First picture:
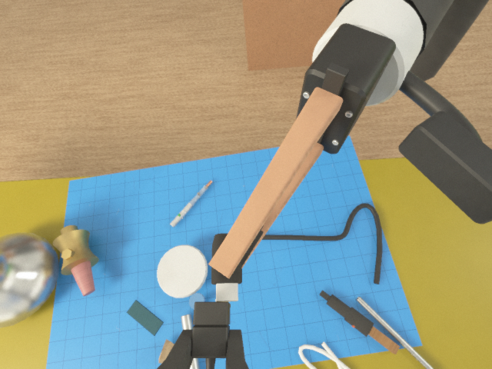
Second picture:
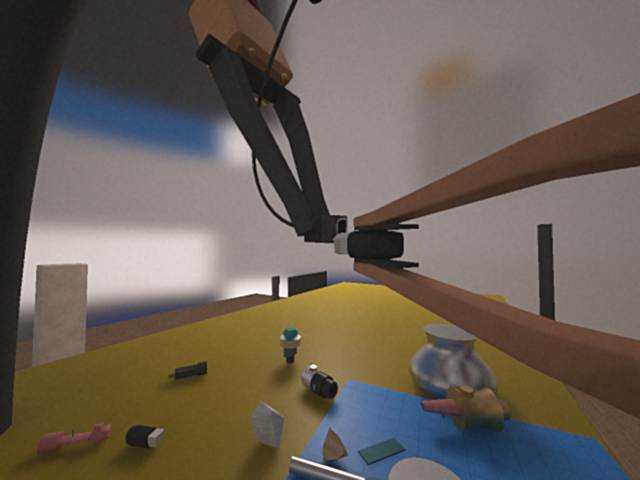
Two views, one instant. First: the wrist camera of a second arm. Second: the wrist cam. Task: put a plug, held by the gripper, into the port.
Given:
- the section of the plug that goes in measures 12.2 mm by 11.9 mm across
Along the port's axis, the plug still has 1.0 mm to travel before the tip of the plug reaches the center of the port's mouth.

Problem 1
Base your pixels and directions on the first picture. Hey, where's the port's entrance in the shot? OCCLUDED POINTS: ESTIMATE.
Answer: [213, 302]
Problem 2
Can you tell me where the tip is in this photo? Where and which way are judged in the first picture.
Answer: [226, 301]
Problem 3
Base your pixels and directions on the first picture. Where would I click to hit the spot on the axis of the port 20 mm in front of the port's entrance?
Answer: [215, 263]
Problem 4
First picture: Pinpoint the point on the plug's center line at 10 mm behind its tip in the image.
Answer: [226, 282]
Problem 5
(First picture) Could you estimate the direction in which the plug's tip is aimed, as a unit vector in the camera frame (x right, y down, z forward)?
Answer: [0.03, 0.91, -0.41]
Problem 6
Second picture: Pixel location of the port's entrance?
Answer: [341, 229]
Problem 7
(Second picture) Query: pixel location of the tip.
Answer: [338, 244]
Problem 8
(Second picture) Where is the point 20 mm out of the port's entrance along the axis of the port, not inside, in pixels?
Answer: [372, 229]
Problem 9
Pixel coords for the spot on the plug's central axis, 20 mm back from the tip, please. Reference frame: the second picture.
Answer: [370, 244]
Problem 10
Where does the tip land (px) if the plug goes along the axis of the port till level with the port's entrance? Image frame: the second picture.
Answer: [336, 243]
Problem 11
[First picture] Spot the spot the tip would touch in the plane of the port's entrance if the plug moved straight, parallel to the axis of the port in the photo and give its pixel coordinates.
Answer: [226, 303]
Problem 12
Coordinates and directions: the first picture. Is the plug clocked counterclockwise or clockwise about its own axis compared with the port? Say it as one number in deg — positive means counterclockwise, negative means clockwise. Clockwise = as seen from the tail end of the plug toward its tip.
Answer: 7
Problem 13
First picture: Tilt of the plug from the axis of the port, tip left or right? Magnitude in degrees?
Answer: 2° right
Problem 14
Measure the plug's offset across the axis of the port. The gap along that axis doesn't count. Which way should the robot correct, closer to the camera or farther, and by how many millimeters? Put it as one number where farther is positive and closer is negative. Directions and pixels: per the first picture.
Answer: -8.3 mm
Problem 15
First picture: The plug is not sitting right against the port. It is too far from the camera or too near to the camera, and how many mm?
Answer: Too far from the camera, by 8.3 mm.
